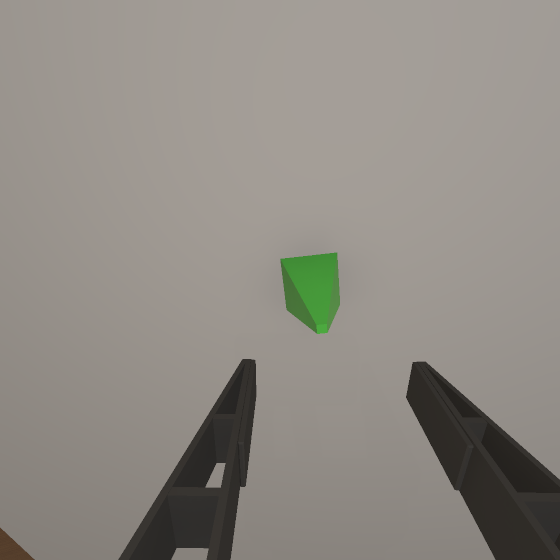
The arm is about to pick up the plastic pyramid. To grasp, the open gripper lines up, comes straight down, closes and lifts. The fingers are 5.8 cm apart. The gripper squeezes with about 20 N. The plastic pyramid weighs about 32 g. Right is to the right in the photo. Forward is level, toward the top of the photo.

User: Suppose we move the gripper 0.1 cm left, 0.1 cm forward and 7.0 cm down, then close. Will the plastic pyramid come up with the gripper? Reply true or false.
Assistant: true

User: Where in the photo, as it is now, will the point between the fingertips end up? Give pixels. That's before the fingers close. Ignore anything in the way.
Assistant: [313, 300]

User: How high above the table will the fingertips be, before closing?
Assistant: 3.0 cm

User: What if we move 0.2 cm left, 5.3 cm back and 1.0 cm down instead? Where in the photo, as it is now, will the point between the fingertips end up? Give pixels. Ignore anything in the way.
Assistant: [317, 457]

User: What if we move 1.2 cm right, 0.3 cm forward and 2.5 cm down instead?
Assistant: [350, 336]

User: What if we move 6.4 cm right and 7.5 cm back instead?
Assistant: [460, 512]

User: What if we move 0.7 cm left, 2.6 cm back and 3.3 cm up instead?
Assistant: [319, 517]

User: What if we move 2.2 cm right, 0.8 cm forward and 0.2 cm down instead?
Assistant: [392, 357]

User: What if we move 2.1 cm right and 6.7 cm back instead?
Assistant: [368, 500]
